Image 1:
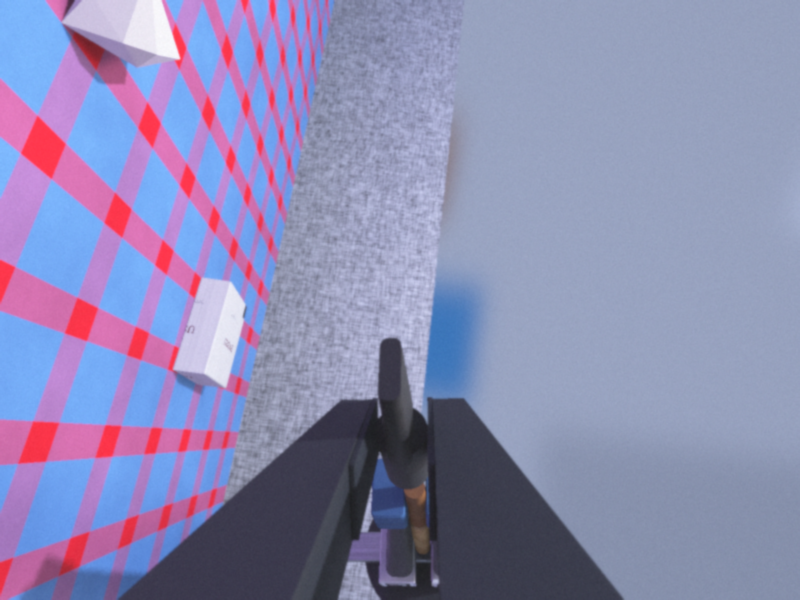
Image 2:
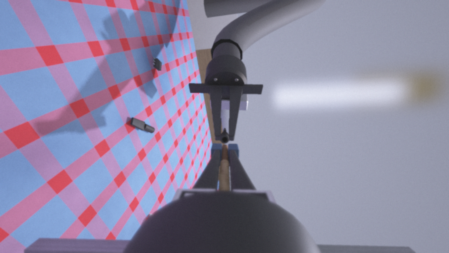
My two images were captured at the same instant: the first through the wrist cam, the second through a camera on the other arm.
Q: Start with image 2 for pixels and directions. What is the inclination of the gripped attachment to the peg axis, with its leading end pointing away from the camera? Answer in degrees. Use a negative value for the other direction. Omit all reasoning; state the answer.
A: -1
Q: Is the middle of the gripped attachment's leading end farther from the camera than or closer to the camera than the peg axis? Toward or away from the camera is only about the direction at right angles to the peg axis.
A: closer
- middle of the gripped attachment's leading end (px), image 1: (407, 466)
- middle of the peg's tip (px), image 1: (414, 487)
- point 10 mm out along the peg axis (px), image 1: (412, 477)
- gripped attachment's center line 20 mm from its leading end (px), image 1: (402, 436)
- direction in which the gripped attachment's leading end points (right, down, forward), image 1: [0.06, 0.61, 0.79]
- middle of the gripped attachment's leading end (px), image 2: (224, 139)
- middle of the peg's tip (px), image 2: (225, 147)
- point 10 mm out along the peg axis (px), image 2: (225, 144)
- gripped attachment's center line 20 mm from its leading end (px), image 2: (224, 135)
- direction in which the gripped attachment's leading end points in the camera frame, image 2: [0.00, 0.17, -0.98]
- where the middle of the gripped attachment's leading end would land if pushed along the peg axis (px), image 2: (224, 145)
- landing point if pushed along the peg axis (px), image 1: (412, 493)
